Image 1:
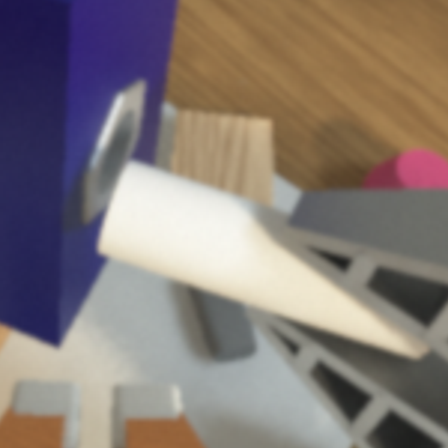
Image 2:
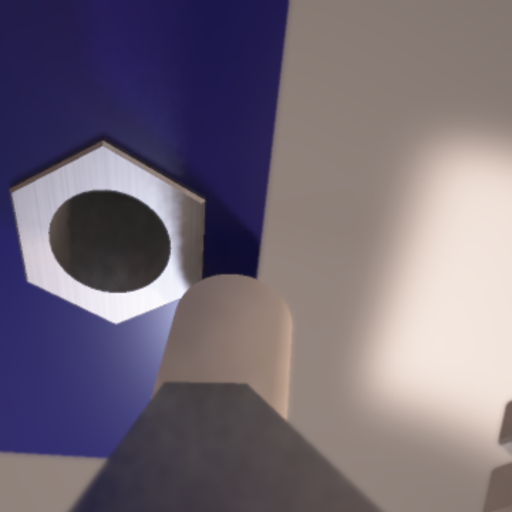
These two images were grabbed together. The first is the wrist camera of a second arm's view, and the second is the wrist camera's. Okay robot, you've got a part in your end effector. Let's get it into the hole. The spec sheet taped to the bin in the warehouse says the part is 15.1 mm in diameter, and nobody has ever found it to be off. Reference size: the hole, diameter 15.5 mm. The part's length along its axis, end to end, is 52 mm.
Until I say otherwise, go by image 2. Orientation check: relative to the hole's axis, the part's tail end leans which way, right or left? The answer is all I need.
Left
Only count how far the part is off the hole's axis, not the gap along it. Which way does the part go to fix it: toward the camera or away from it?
Toward the camera, 5 mm.
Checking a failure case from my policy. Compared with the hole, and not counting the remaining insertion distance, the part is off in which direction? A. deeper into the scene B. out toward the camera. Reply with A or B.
A
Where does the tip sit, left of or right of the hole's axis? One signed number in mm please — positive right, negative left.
+17
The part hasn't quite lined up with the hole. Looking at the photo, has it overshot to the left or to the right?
It has overshot to the right.
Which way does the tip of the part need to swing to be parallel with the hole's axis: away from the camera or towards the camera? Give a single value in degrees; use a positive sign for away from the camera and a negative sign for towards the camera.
-4
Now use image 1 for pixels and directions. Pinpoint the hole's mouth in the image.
(116,152)
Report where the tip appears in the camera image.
(115,206)
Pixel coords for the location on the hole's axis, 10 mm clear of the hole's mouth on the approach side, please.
(171,171)
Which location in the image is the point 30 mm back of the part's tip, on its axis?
(301,269)
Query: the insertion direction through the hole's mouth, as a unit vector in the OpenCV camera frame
[-0.92, -0.33, 0.23]
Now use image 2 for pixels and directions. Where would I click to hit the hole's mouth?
(110,244)
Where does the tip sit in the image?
(232,324)
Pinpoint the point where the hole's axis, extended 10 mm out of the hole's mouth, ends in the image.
(97,293)
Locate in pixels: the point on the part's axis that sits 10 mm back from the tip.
(224,375)
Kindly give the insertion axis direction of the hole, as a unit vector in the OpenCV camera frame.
[0.05, -0.72, 0.70]
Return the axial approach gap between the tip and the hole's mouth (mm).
6 mm
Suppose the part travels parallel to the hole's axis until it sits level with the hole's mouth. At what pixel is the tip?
(233,294)
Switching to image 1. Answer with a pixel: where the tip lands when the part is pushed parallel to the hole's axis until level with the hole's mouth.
(78,192)
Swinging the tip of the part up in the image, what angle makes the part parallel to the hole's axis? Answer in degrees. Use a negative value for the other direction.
+1
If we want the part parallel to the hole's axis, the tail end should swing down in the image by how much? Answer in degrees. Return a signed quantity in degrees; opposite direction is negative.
+1
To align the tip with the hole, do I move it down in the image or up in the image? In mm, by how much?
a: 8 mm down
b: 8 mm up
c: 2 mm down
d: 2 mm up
b
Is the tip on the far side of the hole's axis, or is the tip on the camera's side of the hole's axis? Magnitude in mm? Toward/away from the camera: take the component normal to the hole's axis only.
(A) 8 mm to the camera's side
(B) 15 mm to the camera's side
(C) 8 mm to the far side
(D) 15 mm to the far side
B
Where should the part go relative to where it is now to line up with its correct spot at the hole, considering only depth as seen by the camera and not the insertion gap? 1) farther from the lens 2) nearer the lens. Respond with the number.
1
